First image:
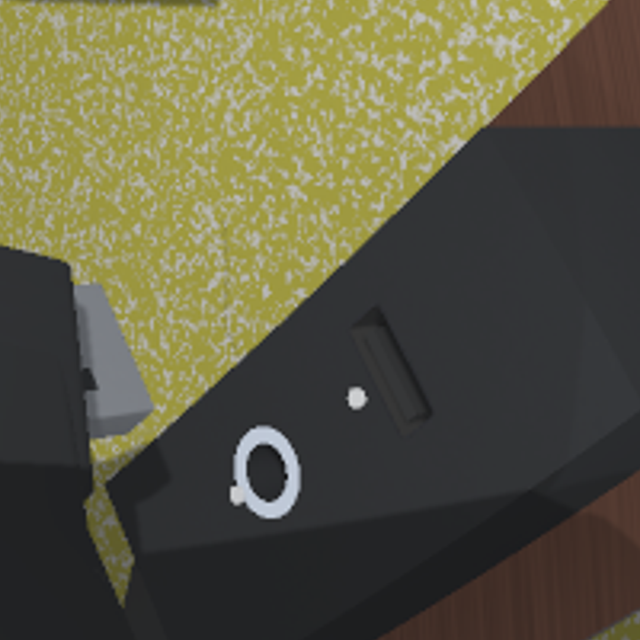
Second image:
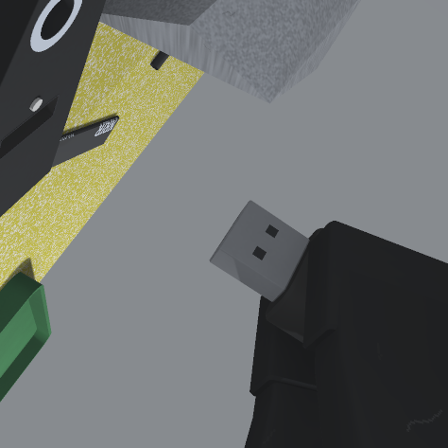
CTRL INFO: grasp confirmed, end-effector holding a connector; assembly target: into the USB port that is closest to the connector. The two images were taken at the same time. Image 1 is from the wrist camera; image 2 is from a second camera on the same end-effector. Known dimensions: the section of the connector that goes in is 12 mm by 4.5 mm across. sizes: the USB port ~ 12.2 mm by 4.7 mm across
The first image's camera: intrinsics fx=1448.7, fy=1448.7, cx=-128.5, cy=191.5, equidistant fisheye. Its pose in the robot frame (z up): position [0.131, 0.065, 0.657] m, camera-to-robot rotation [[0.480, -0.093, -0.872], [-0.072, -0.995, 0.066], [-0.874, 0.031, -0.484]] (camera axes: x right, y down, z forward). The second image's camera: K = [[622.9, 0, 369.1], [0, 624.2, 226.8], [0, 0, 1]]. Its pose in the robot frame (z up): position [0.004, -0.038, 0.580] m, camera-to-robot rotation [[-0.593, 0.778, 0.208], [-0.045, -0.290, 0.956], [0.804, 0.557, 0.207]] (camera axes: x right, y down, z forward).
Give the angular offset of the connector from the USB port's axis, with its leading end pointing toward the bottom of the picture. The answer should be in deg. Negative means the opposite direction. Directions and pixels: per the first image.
0
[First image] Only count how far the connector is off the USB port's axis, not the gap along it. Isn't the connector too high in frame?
Yes
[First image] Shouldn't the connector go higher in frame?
No
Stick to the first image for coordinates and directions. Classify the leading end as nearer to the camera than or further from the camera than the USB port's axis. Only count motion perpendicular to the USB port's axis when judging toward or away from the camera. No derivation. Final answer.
Further
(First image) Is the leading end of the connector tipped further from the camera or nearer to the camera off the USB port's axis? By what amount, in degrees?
0°
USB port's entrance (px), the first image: [390, 370]
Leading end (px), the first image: [115, 357]
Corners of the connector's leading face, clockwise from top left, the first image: [102, 281], [157, 409], [128, 435], [76, 309]
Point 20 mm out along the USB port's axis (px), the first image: [239, 396]
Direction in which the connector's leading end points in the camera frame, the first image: [0.87, -0.03, 0.48]
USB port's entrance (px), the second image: [28, 127]
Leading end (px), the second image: [229, 229]
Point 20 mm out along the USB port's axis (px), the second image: [151, 206]
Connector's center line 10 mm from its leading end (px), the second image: [282, 263]
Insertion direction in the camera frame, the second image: [-0.80, -0.56, -0.21]
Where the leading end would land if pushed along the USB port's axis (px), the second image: [49, 111]
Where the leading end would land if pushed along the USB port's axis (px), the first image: [370, 324]
